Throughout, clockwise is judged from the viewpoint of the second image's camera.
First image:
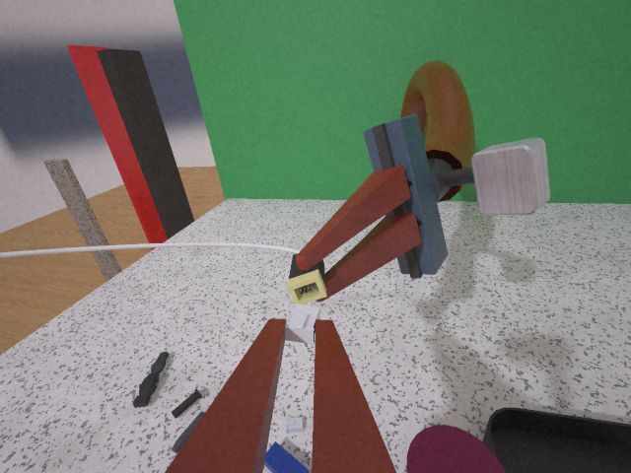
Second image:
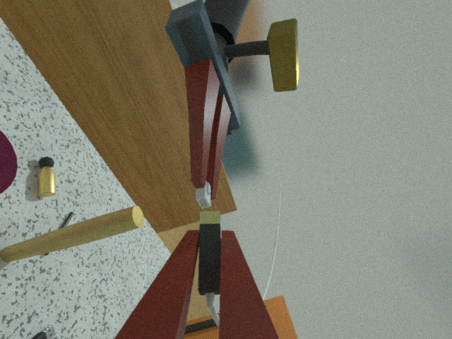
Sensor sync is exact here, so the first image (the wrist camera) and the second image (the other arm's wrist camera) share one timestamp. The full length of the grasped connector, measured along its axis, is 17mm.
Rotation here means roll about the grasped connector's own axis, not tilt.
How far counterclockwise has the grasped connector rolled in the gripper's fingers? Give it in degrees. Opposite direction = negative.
-0.5
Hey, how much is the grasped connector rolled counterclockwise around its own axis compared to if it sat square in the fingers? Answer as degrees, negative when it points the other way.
-0.5
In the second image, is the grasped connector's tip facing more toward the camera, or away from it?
Toward
